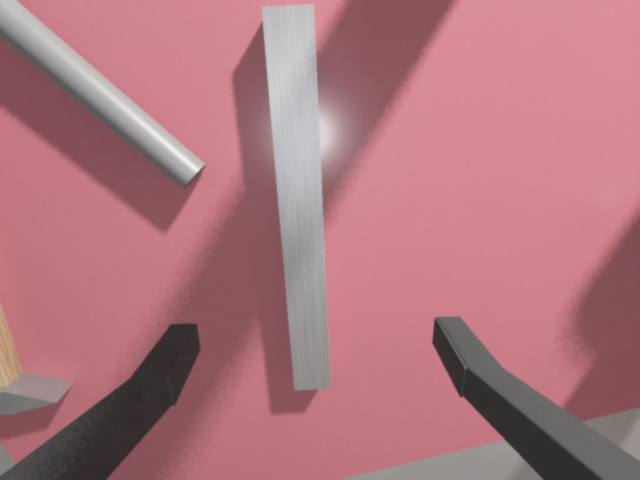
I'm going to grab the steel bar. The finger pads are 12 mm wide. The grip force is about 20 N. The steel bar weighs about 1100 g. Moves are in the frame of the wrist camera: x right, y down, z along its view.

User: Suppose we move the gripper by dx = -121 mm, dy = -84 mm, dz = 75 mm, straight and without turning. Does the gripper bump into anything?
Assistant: No.

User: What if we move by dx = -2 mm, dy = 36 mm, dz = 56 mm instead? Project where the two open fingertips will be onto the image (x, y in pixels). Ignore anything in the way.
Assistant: (230, 376) and (397, 371)

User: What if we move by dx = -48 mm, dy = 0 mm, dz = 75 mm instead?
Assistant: (157, 302) and (311, 298)

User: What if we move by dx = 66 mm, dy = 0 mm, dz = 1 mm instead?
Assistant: (373, 335) and (603, 329)

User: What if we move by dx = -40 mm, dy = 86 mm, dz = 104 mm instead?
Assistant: (189, 426) and (325, 421)

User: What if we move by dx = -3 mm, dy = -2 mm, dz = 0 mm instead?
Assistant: (191, 332) and (425, 325)

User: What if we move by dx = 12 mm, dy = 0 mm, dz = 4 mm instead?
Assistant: (233, 333) and (461, 327)

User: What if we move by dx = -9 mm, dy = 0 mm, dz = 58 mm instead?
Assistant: (217, 308) and (384, 303)

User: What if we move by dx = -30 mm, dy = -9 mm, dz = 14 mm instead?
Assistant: (138, 305) and (352, 300)
